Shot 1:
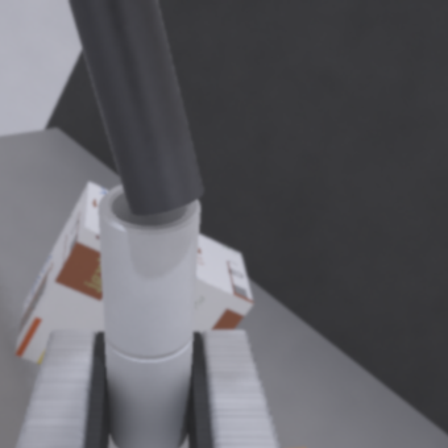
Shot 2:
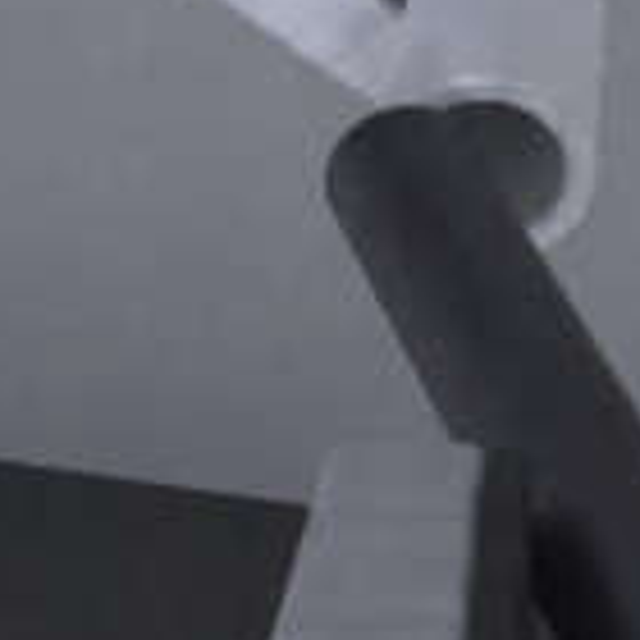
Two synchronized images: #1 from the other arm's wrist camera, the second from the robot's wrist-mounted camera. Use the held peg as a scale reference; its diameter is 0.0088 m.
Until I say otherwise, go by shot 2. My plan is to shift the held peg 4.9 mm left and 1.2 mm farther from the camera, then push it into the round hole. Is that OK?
No. That move goes the wrong way. Swing the held peg's tail end 21° left and 4° farther from the camera, pivoting on its tip. Shift the held peg 4.9 mm right and 1.2 mm farther from the camera. Then slide it straight in.
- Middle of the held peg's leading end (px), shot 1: [166, 200]
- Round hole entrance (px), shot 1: [149, 203]
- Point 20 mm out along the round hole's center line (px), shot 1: [149, 34]
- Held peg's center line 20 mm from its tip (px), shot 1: [116, 15]
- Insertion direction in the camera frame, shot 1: [-0.01, 0.75, 0.66]
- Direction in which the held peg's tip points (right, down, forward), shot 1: [0.26, 0.87, 0.42]
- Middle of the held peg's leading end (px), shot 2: [399, 173]
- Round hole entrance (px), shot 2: [487, 172]
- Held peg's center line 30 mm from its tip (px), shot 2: [583, 495]
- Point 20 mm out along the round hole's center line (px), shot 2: [464, 385]
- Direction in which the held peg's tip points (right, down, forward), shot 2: [-0.36, -0.59, 0.72]
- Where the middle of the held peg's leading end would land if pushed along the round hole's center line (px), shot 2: [404, 143]
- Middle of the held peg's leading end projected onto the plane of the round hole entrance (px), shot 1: [166, 224]
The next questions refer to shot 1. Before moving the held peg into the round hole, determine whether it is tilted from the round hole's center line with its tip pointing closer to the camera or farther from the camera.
Closer
